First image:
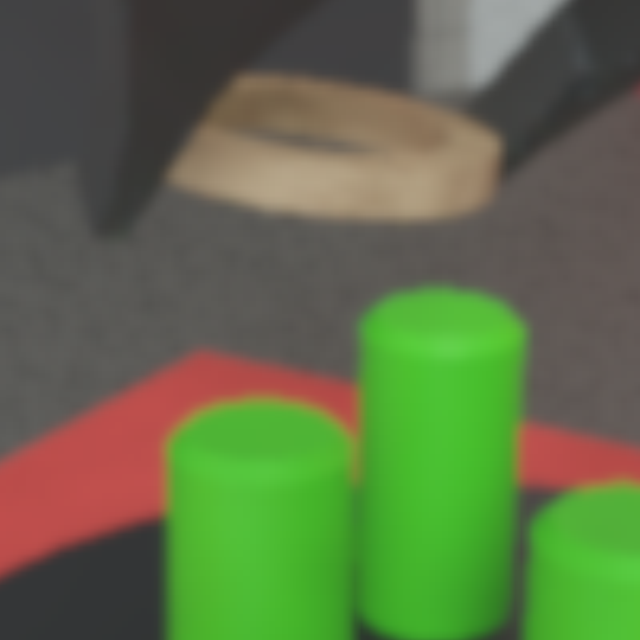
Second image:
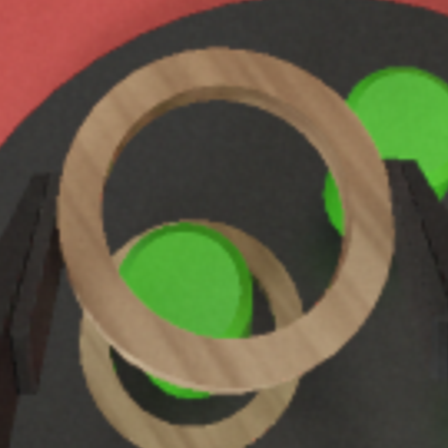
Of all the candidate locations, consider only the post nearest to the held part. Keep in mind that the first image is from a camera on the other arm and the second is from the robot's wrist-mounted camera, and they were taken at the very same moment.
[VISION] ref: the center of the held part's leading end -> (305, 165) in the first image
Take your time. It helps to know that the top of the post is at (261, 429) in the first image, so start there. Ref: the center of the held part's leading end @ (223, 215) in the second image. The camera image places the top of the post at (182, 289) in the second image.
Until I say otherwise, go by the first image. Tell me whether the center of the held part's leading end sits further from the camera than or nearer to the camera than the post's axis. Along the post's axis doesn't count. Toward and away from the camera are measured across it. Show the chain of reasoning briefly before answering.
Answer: Bottom at (305, 165), post at (261, 429)
Gap along the axis ≈ 29.8 mm
Pushed straight on, it lands at (303, 410)
Its miss has a component of 19.3 px further from the camera
Scale that way ≈ 3.31 px/mm
Offset = 19.3 / 3.31 = 5.8 mm
Answer: Further
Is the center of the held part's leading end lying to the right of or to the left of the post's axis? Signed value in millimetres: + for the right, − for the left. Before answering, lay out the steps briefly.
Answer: Bottom at (305, 165), post at (261, 429)
Gap along the axis ≈ 29.8 mm
Pushed straight on, it lands at (303, 410)
Its miss has a component of 42.0 px to the right
Scale that way ≈ 8.6 px/mm
Offset = 42.0 / 8.6 = 4.9 mm
Answer: +4.9
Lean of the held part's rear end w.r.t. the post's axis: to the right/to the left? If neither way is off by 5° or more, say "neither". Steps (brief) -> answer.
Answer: Bottom at (305, 165)
10 mm back along its center line: (316, 79)
If it were straight, that would be at (305, 79)
The difference has a component of 11.2 px to the right
At about 8.99 px/mm, that's 11.2 / 8.99 = 1.2 mm
Its rear end leans asin(1.2 / 10) = 7° that way, so its bottom points to the left
Answer: Right
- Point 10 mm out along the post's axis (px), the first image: (261, 348)
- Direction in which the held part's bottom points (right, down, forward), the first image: [-0.12, 0.93, 0.36]
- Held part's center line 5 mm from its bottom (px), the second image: (228, 205)
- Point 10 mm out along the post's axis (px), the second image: (179, 275)
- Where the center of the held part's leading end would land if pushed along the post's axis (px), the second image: (226, 267)
